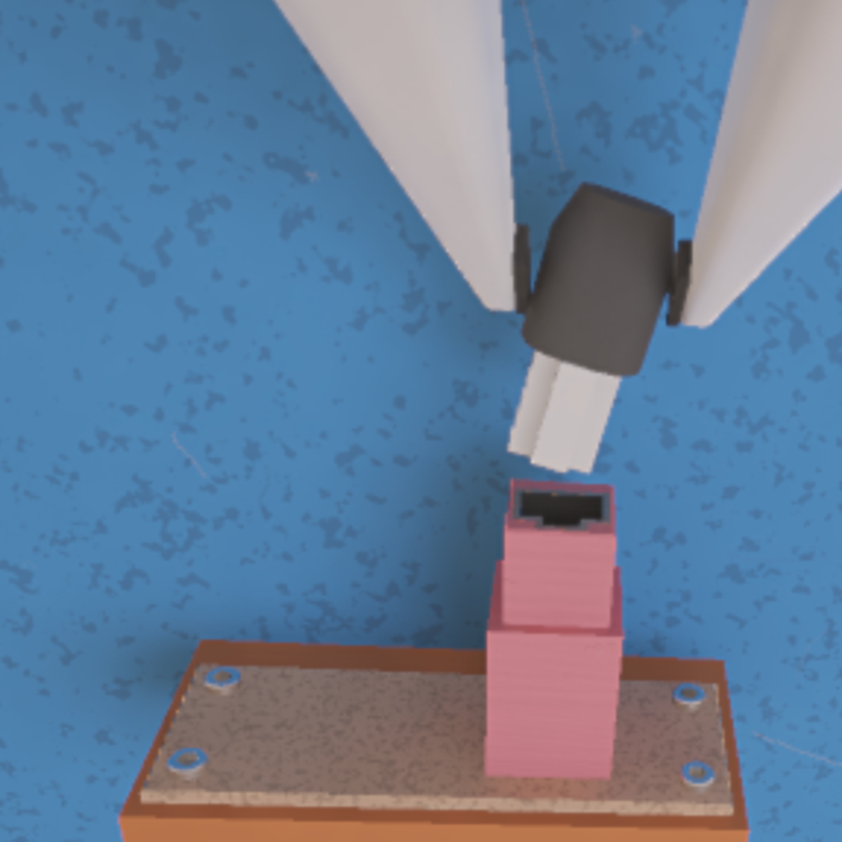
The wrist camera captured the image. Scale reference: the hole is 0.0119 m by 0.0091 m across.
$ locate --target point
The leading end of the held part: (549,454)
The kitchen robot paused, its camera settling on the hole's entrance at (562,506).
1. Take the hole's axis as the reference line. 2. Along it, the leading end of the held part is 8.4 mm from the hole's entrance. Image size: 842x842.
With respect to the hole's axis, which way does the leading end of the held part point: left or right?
left

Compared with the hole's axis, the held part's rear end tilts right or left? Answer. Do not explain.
right

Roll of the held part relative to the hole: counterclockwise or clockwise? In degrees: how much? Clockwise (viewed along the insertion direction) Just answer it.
1 degree clockwise

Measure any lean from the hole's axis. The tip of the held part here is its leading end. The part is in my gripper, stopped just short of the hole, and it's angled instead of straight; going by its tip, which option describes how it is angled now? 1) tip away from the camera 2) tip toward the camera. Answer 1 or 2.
2

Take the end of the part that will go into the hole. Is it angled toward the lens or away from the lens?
Toward the lens

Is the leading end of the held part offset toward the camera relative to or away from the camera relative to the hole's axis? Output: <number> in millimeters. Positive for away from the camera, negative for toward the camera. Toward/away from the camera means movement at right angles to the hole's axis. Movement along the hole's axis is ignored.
-0.2

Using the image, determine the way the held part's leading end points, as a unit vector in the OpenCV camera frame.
[-0.33, 0.86, 0.39]

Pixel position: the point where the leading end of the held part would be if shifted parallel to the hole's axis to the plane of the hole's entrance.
(547,506)
